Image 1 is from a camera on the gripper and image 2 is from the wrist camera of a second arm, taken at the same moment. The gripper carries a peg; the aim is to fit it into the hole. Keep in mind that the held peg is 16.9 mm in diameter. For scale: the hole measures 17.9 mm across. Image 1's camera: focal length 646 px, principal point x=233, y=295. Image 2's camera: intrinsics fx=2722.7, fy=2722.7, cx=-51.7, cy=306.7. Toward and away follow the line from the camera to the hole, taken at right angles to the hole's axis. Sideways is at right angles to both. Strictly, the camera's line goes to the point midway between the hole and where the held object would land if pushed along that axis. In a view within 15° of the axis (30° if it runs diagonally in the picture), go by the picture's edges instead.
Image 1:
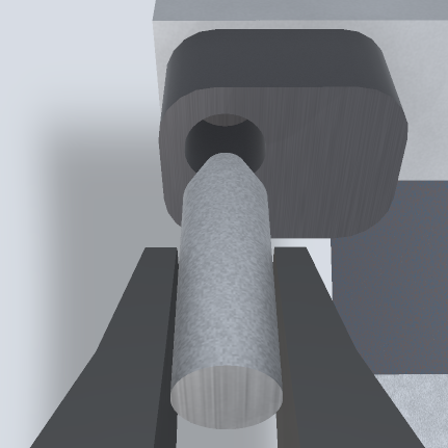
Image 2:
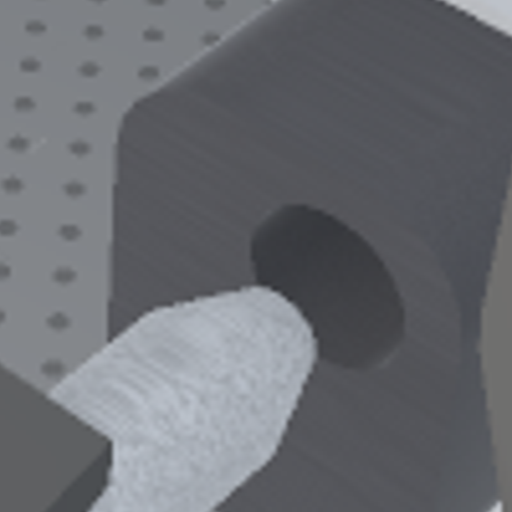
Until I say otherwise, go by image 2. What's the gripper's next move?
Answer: It's lined up and straight, so push it straight in.

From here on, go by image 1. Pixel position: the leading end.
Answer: x=225, y=170

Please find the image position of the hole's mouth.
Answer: x=225, y=150

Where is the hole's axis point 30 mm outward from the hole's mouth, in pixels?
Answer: x=225, y=242

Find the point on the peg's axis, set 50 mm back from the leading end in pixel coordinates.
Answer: x=226, y=360

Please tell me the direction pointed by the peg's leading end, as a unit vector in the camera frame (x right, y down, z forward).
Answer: [-0.01, -0.73, 0.68]

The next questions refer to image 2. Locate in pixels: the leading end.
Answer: x=275, y=330

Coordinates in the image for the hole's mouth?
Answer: x=326, y=288

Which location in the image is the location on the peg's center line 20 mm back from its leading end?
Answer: x=132, y=449

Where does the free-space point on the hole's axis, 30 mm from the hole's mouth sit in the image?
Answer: x=113, y=465

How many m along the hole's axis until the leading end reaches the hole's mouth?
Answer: 0.0075 m

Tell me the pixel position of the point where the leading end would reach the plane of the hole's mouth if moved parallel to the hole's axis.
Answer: x=326, y=288

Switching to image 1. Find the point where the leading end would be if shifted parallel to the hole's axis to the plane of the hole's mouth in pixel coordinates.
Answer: x=225, y=150
